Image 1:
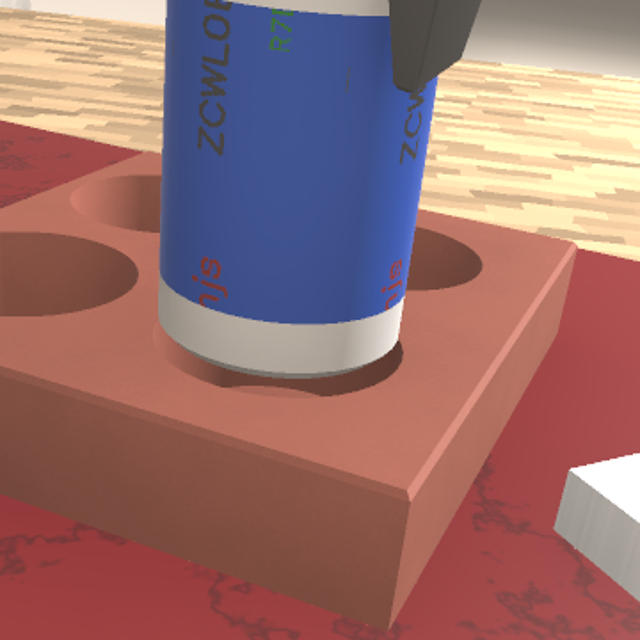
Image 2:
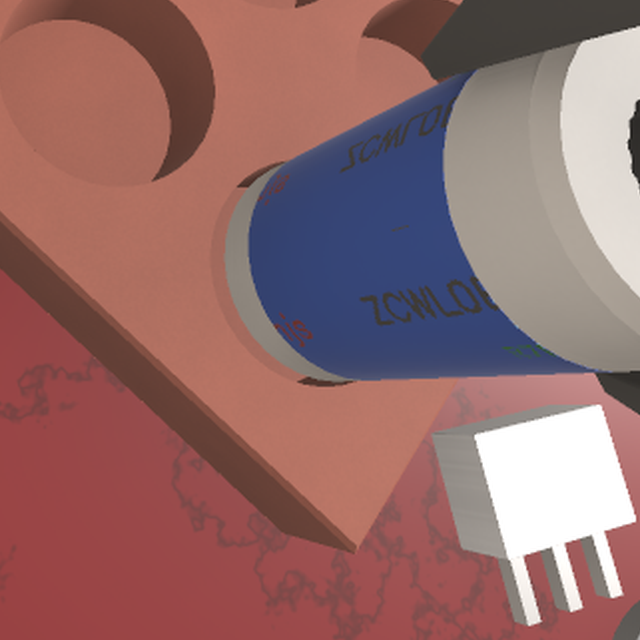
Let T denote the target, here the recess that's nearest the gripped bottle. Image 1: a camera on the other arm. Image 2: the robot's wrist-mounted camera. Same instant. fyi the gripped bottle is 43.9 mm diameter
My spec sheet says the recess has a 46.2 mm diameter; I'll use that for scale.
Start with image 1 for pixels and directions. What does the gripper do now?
It's lined up and straight, so slide it straight in.
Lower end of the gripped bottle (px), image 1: [278, 328]
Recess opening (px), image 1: [278, 338]
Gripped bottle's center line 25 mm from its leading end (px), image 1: [290, 195]
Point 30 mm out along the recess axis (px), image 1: [293, 178]
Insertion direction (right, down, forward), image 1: [-0.08, 0.87, 0.49]
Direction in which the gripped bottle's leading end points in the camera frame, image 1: [-0.09, 0.87, 0.49]
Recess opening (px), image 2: [314, 269]
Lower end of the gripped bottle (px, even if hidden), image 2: [319, 269]
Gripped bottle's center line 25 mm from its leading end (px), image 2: [409, 245]
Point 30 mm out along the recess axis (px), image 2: [423, 241]
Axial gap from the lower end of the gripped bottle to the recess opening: 2 mm
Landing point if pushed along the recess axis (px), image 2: [313, 270]
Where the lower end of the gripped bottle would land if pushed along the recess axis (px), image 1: [277, 339]
